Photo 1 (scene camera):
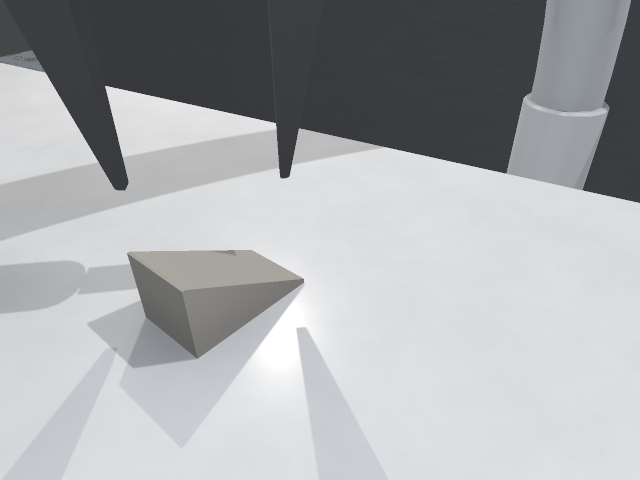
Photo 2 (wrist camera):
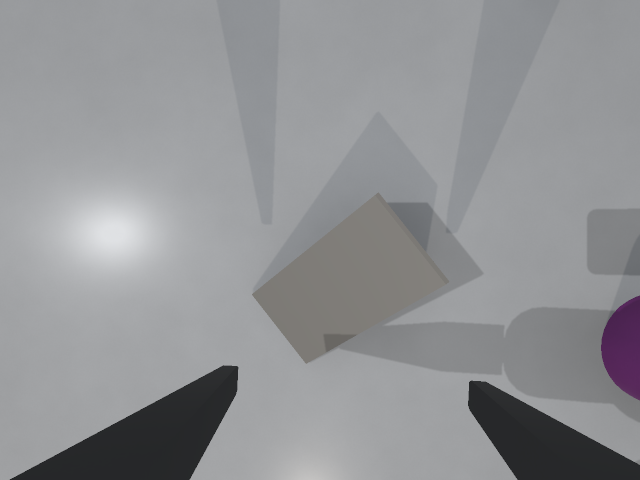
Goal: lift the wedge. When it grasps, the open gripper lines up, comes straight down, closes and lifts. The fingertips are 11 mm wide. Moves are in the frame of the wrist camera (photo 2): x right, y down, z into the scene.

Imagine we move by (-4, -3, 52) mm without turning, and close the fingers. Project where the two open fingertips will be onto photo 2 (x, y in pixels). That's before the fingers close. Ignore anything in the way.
(253, 335) and (421, 345)

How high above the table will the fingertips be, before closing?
15 mm

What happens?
It slips out of the fingers as they lift.

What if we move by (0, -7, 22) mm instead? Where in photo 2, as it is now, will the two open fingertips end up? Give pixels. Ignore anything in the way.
(248, 343) and (448, 355)

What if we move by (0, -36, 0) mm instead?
(237, 287) and (468, 300)

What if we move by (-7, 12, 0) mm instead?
(220, 408) and (451, 423)

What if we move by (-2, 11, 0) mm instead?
(232, 406) and (462, 421)

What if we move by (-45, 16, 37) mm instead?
(163, 382) and (344, 394)

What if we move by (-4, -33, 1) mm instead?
(228, 295) and (456, 308)
